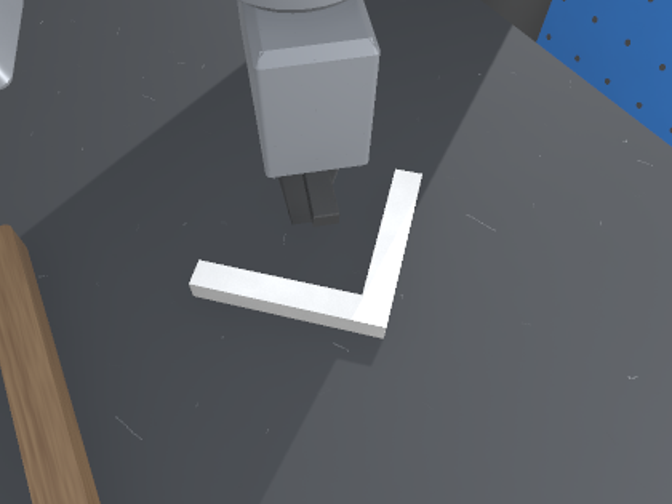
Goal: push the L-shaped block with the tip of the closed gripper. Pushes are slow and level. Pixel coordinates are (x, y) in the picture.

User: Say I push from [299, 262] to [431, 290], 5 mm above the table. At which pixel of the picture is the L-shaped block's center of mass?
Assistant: [338, 270]

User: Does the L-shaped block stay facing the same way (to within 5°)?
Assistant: Yes.
